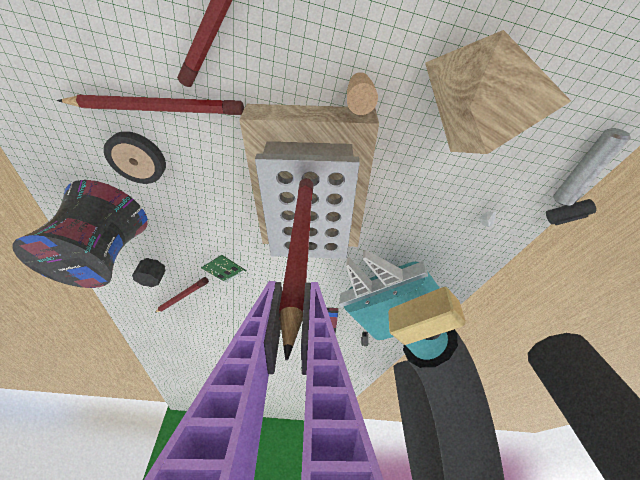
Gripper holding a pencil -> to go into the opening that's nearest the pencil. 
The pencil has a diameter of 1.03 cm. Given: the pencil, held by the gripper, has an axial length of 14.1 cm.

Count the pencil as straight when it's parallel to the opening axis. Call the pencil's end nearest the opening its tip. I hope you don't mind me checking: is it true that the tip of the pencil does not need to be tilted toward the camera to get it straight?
No

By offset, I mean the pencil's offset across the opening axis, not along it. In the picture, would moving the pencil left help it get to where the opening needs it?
No

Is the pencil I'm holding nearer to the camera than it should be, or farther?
It's farther than it should be.

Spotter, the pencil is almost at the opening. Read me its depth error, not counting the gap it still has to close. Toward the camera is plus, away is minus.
-4 mm
